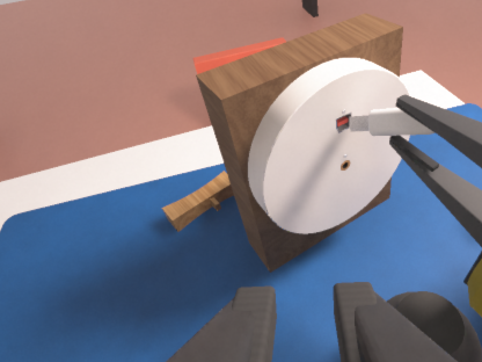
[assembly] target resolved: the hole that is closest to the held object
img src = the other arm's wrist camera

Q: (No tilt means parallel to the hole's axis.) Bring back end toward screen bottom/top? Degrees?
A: Toward screen bottom, 30°

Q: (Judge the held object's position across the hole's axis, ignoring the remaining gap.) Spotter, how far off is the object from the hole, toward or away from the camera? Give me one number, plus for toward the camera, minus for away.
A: -2 mm

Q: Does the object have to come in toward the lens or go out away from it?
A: in

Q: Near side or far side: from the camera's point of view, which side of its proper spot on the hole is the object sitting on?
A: Far side

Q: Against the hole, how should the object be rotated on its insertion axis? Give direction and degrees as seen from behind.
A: Anticlockwise 29°

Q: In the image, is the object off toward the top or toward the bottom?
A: Top
